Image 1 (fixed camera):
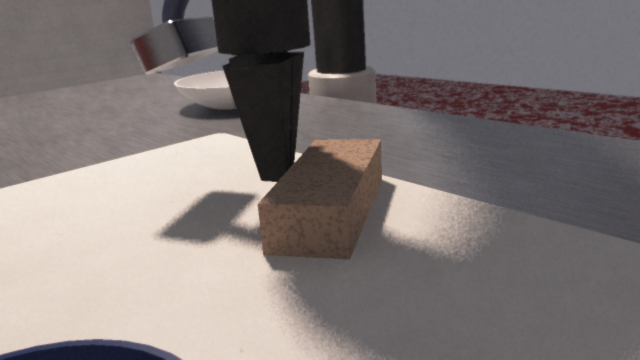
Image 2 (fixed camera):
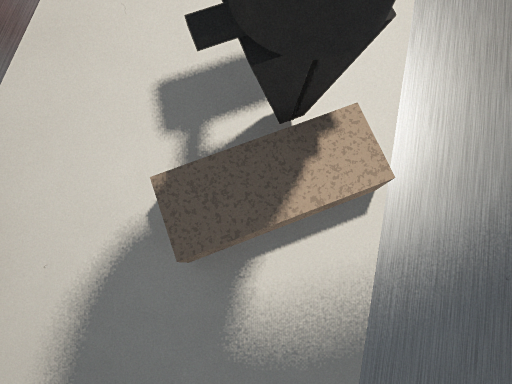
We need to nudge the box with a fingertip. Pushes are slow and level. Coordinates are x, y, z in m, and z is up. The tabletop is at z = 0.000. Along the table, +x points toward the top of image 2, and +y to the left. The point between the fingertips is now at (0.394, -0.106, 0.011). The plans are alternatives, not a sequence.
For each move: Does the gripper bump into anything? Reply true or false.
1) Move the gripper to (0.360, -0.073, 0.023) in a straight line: true
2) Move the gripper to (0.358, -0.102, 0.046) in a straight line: true
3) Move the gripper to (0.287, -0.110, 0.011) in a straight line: true
